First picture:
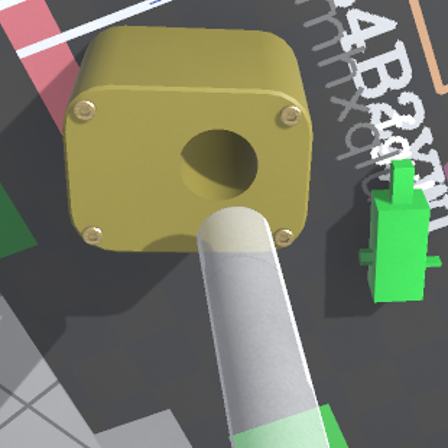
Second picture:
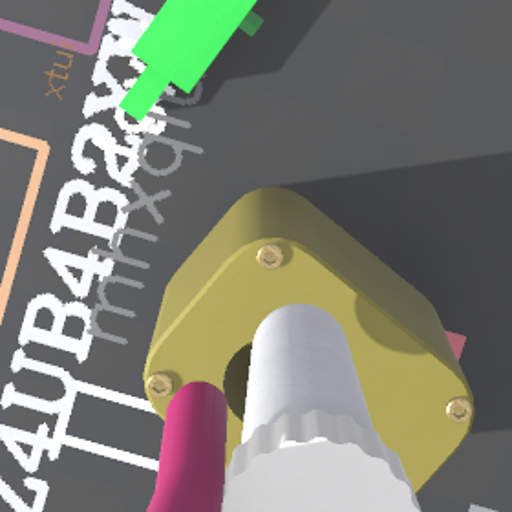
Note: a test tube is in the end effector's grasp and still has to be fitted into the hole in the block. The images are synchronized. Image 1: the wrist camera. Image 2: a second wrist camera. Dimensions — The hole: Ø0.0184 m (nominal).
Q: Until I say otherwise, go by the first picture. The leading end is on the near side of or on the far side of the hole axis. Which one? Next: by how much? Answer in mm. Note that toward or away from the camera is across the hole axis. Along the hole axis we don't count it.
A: 12 mm to the far side
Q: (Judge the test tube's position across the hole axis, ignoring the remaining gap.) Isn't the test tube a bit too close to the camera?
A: No
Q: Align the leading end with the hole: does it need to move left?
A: yes
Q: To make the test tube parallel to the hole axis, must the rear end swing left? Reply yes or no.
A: yes
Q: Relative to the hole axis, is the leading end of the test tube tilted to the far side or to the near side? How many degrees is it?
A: 7 degrees to the near side
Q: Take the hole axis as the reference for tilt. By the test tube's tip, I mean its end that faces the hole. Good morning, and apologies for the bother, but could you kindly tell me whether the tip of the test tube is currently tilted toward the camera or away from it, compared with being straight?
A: Toward
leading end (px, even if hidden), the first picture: (233, 234)
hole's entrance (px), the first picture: (218, 165)
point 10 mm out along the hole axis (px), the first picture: (218, 185)
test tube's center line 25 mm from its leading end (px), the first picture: (249, 305)
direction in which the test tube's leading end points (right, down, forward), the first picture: [-0.20, -0.61, 0.76]
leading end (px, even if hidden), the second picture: (300, 350)
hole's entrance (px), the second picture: (272, 384)
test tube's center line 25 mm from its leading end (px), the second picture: (303, 383)
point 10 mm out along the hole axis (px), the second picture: (272, 406)
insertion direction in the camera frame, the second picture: [0.01, -0.12, 0.99]
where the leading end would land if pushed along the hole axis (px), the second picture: (298, 327)
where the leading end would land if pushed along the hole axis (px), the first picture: (232, 209)
